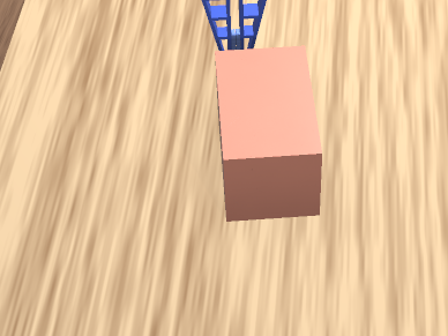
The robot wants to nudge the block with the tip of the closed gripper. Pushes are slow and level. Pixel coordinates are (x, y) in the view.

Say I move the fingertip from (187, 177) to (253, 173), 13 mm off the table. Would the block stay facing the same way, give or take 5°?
No.
